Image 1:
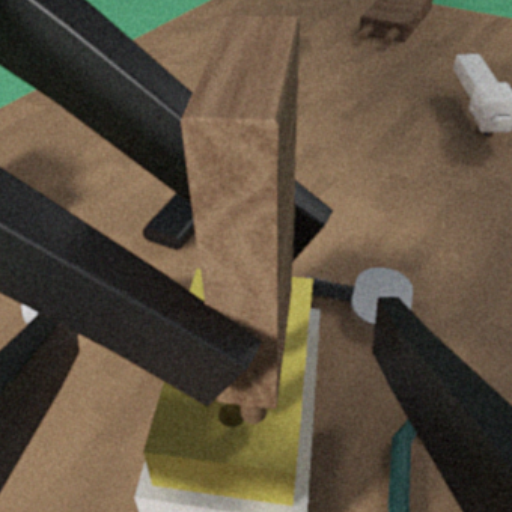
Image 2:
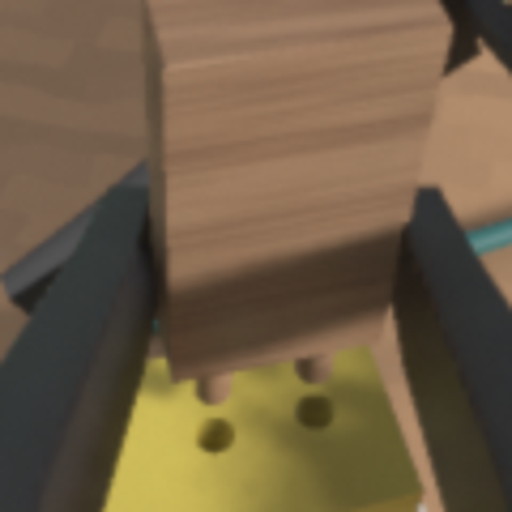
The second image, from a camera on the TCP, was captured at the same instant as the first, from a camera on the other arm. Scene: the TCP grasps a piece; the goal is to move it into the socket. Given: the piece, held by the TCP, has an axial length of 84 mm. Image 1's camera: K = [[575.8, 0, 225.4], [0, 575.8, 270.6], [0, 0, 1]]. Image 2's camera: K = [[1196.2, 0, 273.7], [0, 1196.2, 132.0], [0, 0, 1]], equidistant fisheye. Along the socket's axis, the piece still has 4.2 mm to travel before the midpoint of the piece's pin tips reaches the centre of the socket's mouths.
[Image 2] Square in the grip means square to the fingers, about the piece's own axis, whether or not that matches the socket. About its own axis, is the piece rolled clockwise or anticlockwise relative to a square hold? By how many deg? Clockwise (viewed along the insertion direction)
15 deg anticlockwise
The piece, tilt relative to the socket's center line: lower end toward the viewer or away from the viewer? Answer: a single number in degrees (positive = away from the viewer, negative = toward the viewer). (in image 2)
+1
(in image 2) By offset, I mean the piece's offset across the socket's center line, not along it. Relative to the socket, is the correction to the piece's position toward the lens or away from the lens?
Toward the lens
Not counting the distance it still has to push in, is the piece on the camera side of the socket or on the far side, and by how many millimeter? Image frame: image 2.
On the far side, 6 mm.
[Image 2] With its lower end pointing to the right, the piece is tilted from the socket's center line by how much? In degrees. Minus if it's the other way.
-2
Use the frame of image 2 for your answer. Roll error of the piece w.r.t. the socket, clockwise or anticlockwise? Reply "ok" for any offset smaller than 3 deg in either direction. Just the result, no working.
ok
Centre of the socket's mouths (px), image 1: [237, 385]
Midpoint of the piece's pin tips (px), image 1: [259, 382]
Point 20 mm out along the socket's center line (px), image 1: [235, 335]
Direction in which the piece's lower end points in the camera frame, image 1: [0.06, 0.70, 0.71]
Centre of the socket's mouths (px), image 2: [264, 423]
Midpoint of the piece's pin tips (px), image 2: [262, 380]
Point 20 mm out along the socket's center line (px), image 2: [266, 362]
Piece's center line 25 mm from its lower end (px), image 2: [270, 298]
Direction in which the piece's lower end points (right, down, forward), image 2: [-0.05, 0.66, 0.75]
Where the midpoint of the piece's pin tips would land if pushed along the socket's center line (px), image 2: [262, 392]
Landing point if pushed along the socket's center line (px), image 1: [258, 392]
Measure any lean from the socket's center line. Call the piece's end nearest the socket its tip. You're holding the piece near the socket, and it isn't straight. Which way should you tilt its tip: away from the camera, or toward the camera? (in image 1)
toward
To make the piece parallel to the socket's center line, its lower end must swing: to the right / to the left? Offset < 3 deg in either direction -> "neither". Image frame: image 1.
neither
